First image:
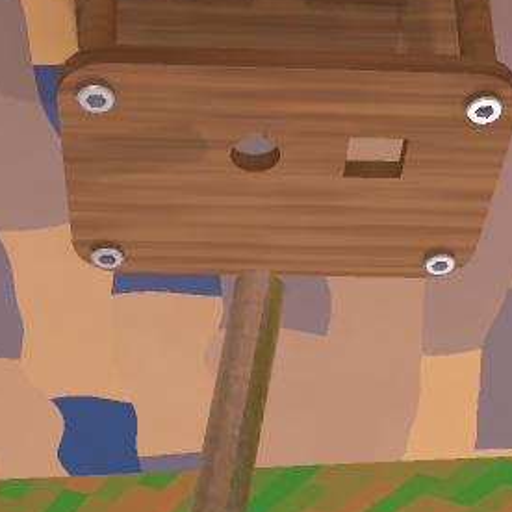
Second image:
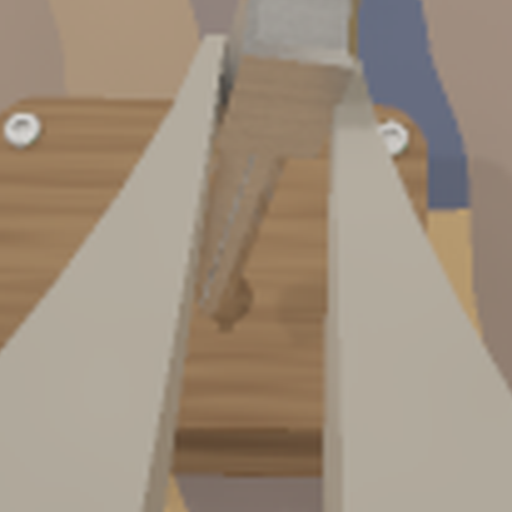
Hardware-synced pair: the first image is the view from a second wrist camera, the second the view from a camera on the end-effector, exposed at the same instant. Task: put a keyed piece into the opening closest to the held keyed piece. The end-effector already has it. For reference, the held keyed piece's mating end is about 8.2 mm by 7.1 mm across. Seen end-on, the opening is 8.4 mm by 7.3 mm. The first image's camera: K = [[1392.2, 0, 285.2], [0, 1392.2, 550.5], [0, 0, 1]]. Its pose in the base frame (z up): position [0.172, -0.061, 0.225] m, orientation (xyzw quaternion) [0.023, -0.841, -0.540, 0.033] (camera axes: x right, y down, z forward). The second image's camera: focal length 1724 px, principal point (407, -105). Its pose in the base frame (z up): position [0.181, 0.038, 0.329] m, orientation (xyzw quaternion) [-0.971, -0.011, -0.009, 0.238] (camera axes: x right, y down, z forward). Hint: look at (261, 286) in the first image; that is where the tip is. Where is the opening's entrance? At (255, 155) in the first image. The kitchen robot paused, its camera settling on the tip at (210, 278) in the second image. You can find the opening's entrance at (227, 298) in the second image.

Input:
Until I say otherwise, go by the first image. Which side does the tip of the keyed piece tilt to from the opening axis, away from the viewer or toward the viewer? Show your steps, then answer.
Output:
If it were straight, the keyed piece would be seen about 55° from end-on
It's seen about 58° from end-on
Its rear end leans 58 - 55 = 3° away from the viewer, so its tip points toward the viewer
=> toward
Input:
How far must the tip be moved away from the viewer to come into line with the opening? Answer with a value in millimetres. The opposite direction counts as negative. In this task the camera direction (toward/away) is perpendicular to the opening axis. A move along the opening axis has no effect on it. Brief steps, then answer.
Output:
The first image: tip at (261, 286), opening at (255, 155)
The second image: tip at (210, 278), opening at (227, 298)
Let g be the gap along the axis, d the offset away from the first image's camera, and s the offset to the right in the first image
s ≈ 0.3 mm
In the first image it looks 17.0 mm out along the axis: 0.76 g + 0.65 d = 17.0
In the second image it looks 2.9 mm out along the axis: 0.26 g + 0.93 d + 0.25 s = 2.9
Solving: g = 26.0 mm, d = -4.2 mm
=> 4.2
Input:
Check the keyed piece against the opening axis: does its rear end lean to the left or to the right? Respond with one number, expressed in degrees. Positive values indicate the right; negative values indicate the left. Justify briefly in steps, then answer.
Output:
Tip at (261, 286)
30 mm back along its center line: (222, 486)
If it were straight, that would be at (266, 484)
The difference has a component of 43.7 px to the left
At about 7.92 px/mm, that's 43.7 / 7.92 = 5.5 mm
Its rear end leans asin(5.5 / 30) = 11° that way, so its tip points to the right
=> -11
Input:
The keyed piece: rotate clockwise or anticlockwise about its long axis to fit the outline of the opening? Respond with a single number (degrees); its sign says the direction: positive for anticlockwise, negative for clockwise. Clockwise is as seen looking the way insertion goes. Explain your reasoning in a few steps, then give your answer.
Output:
Across its tip, its midline runs from (235, 281) to (286, 291)
Matched to the opening, that would run from (235, 281) to (286, 290)
So it's rolled about 1° clockwise
=> 1
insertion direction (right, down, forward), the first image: [-0.03, -0.91, 0.41]
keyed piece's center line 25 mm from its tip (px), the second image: (233, 210)
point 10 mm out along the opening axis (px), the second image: (221, 279)
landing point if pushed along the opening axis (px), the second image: (225, 328)
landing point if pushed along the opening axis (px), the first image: (256, 135)
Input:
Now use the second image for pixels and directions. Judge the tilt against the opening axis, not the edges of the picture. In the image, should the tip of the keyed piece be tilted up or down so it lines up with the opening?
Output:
up
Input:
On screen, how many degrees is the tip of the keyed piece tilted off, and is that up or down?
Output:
3°, down
